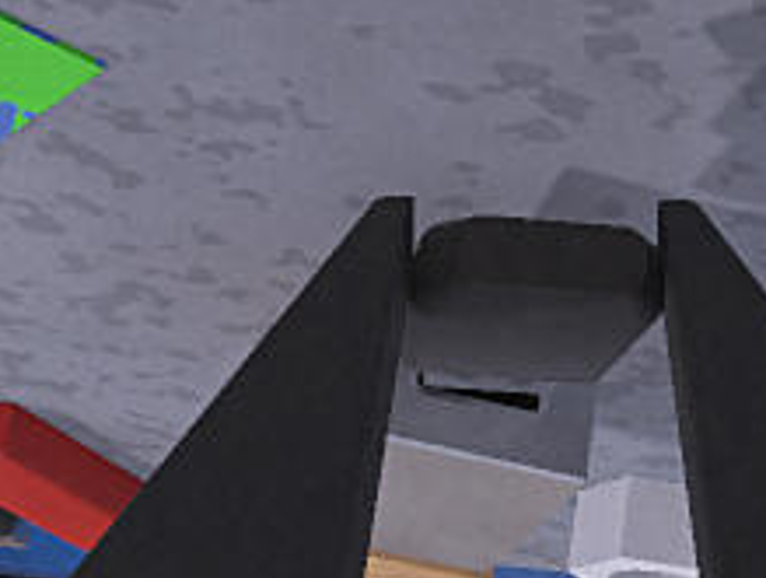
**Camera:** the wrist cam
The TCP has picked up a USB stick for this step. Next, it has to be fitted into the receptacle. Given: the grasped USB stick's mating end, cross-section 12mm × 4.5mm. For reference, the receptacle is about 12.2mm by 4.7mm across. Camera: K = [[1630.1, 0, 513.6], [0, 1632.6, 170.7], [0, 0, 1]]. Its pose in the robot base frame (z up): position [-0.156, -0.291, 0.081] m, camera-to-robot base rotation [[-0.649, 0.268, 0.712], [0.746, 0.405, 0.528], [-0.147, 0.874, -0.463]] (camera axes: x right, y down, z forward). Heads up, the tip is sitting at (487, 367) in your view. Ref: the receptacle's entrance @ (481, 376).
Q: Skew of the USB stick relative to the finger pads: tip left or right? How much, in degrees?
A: left, 8 degrees
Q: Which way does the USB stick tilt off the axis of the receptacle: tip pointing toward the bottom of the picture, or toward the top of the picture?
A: up
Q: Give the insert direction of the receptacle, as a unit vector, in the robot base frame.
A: [0.90, 0.44, 0.00]
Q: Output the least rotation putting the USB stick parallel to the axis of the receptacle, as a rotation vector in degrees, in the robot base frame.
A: [4, -8, -6]
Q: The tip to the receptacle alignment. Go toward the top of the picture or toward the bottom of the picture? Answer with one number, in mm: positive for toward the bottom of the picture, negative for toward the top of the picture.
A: 0
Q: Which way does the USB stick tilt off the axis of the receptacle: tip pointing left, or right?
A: right
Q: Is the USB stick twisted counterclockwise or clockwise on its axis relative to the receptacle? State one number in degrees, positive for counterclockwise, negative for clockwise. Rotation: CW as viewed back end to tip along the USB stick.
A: 8
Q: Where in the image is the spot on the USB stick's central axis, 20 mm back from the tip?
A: (515, 320)
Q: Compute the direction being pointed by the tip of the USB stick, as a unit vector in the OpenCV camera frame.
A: [-0.13, 0.31, 0.94]
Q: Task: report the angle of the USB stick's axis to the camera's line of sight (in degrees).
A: 13 degrees
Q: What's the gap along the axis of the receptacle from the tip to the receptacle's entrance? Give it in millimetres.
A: 3 mm
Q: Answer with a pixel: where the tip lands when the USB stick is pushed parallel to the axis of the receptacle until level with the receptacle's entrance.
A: (480, 376)
